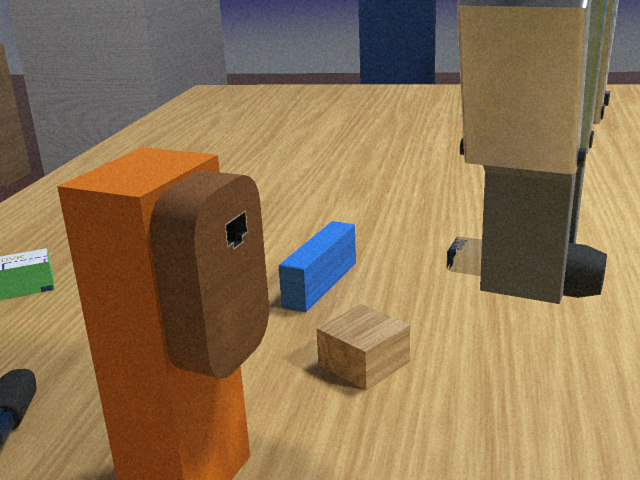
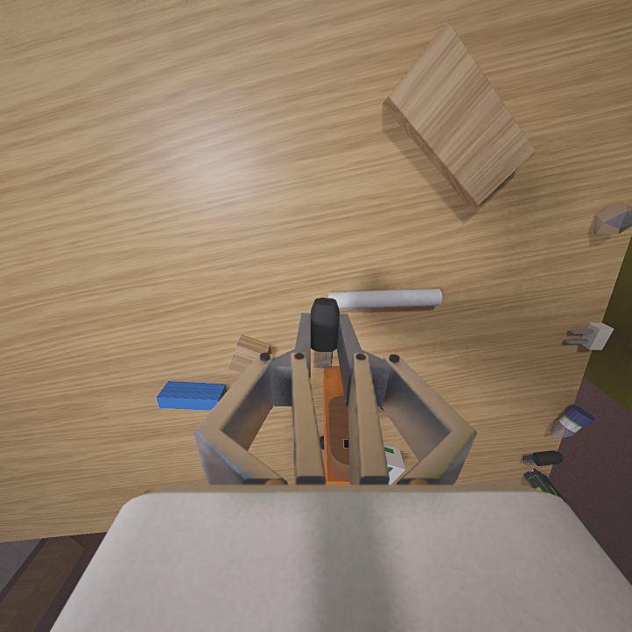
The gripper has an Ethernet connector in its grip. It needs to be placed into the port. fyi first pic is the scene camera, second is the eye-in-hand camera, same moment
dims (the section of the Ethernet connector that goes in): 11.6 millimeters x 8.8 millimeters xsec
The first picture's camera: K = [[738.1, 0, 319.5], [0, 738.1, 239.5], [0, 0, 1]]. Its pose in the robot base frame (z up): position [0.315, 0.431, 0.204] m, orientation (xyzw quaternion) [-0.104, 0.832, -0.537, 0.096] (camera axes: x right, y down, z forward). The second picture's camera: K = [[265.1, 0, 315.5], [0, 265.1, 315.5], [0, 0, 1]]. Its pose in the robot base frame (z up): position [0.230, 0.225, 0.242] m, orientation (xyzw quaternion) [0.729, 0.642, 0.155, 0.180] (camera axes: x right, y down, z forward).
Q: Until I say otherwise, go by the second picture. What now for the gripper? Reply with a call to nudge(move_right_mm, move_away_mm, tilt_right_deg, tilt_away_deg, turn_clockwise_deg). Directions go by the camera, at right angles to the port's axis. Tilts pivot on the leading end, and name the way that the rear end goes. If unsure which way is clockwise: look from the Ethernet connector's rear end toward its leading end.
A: nudge(25.3, -6.1, 0, 0, 1)
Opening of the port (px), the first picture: (236, 228)
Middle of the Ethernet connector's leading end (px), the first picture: (451, 252)
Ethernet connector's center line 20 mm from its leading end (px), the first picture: (514, 261)
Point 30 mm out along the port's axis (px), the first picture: (320, 240)
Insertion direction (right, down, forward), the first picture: [-0.91, -0.13, 0.40]
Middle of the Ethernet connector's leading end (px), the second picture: (322, 365)
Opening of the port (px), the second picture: (352, 443)
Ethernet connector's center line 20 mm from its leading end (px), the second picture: (323, 339)
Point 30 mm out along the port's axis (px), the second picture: (356, 414)
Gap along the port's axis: 64.5 mm
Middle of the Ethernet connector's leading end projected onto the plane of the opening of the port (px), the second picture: (319, 432)
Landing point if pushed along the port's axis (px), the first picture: (274, 227)
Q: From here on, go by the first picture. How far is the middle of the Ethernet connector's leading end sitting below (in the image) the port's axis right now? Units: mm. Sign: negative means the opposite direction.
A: -2.1
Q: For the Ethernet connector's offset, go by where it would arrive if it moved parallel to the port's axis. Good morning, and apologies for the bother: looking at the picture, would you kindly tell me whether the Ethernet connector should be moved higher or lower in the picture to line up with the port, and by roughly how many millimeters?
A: Lower, by 2.1 mm
